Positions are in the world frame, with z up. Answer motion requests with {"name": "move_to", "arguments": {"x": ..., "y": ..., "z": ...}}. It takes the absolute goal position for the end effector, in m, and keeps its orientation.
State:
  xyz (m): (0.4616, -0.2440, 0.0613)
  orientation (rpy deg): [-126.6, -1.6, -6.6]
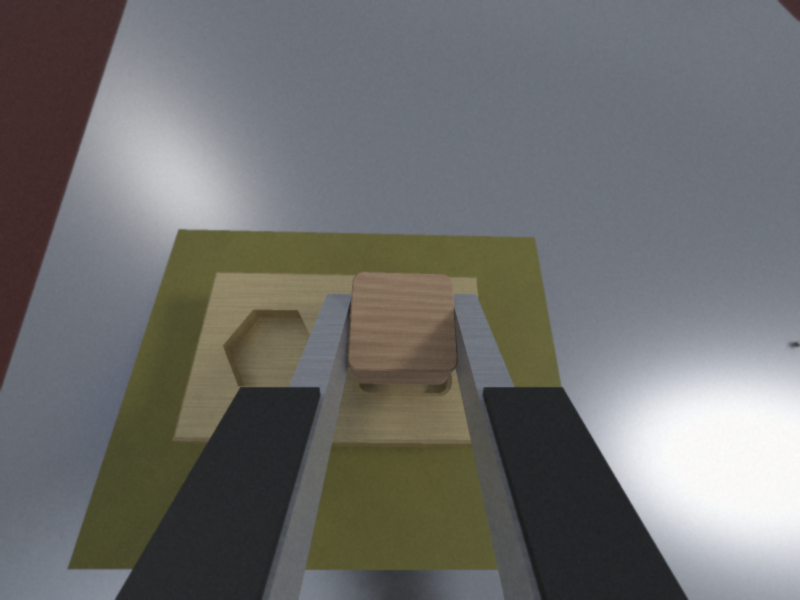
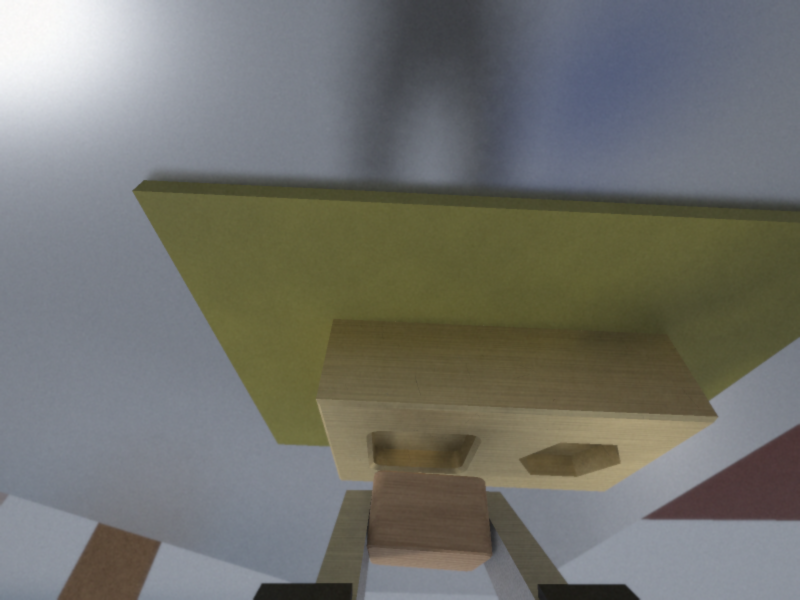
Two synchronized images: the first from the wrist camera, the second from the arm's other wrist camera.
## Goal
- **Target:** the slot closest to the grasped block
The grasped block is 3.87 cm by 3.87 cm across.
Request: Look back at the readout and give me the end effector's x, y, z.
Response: (0.4616, -0.2440, 0.0613)
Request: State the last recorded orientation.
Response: [-126.6, -1.6, -6.6]
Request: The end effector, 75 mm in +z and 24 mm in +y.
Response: {"name": "move_to", "arguments": {"x": 0.4616, "y": -0.2200, "z": 0.1363}}
